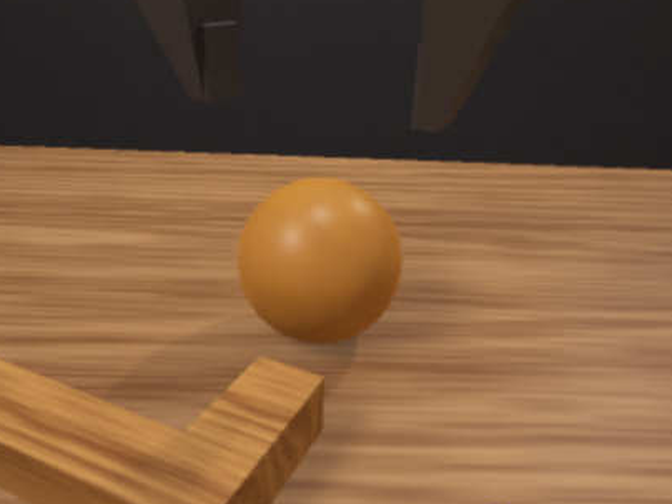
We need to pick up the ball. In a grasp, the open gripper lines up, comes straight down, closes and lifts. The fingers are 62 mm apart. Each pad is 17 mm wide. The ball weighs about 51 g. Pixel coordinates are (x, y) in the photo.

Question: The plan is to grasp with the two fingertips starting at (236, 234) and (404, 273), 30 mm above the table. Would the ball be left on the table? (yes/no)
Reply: no
